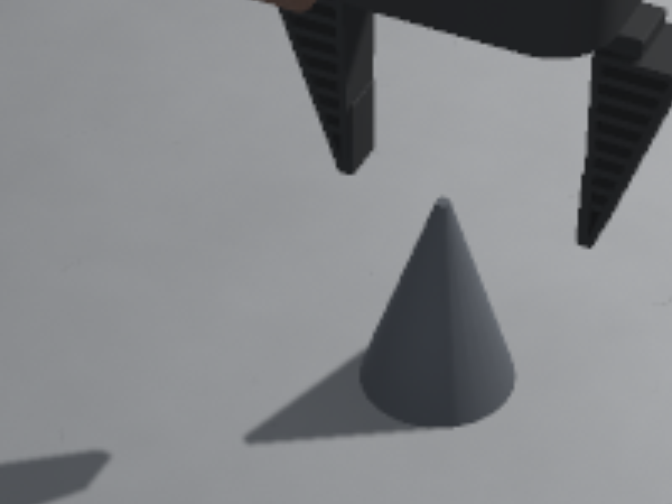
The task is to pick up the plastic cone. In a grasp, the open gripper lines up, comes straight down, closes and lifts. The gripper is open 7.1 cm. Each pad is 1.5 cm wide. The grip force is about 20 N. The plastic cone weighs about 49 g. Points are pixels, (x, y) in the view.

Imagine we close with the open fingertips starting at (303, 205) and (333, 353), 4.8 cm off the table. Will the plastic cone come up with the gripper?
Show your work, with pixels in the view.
Way in: clear.
Between the pads: nothing. They close 2.2 cm to the side of it.
Answer: No.
